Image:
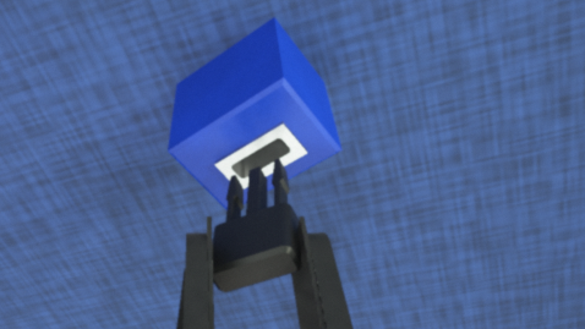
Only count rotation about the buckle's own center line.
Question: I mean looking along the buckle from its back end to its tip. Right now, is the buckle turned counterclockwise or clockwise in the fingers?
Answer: Counterclockwise
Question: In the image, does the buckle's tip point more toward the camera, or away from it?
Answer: Away
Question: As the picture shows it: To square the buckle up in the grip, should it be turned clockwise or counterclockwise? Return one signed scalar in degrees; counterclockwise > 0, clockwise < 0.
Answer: -28
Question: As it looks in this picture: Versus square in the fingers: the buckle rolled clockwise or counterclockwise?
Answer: Counterclockwise
